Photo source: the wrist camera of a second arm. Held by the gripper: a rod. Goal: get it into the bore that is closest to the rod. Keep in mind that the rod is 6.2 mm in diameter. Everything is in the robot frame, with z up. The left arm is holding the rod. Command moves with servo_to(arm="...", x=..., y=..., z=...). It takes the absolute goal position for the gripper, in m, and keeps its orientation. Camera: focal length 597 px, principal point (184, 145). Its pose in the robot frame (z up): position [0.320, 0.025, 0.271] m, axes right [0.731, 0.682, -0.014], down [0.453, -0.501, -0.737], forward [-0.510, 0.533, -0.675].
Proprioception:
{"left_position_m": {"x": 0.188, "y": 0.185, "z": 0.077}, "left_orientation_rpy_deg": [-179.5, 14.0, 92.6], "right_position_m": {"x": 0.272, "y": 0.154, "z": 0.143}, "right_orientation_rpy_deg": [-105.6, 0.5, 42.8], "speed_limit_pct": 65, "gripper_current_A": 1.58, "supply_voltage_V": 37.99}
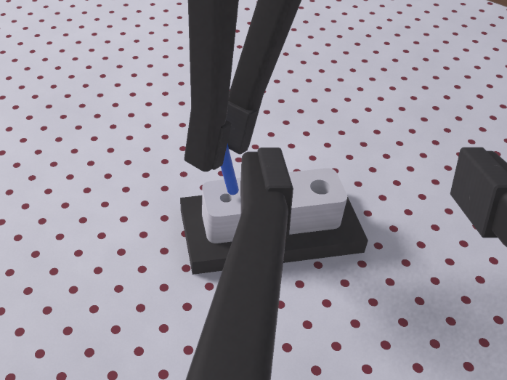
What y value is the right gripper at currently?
0.154 m
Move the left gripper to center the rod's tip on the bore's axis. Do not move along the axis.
servo_to(arm="left", x=0.186, y=0.182, z=0.077)
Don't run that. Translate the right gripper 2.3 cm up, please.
servo_to(arm="right", x=0.272, y=0.154, z=0.166)
